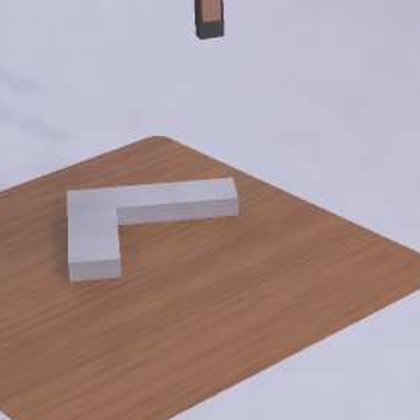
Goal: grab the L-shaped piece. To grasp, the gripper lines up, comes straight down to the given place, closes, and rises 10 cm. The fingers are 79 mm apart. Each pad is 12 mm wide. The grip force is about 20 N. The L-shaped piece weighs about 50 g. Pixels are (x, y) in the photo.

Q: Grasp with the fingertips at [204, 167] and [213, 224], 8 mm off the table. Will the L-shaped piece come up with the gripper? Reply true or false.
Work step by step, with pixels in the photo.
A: Way in: clear.
The fingers overlap it by 3 mm from their tips.
Width at the pads: 28 mm
Once gripped, the pads press on it head-on.
Weight: about 50 g
Center of mass: [130, 218], 51 mm horizontally from the middle of where it's gripped
The pads can hold that.
Answer: true
